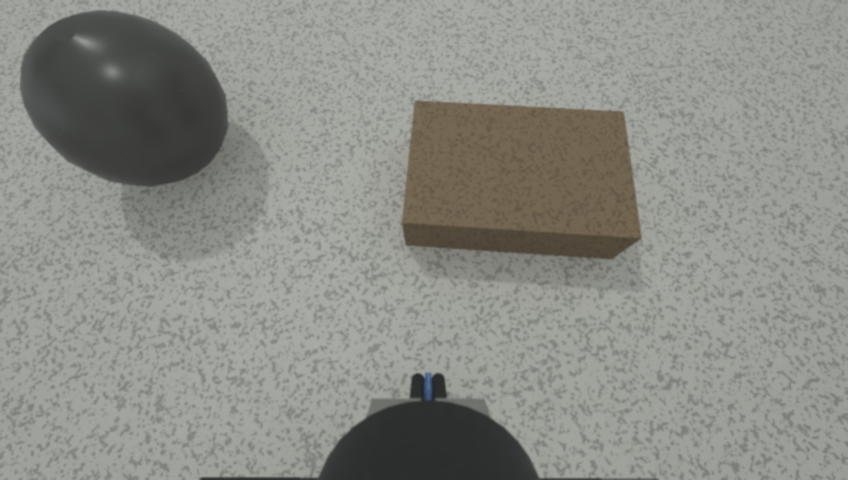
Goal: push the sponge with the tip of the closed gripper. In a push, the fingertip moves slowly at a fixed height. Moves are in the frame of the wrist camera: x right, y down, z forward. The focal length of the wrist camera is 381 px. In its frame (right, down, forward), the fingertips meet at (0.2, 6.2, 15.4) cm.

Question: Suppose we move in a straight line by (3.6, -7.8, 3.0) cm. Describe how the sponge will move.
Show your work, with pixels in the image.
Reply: The push goes from (428, 393) to (501, 206).
In the image, it goes mostly up.
The center of mass is at (512, 179). Projected to the push's height, it's at (510, 186).
The push's line passes through the center of mass.
Pushing up, through the center of mass, slides it with almost no turn.
Answer: It slides along with almost no turn.

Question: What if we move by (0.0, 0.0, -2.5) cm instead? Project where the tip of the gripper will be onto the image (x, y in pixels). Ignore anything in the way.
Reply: (429, 424)
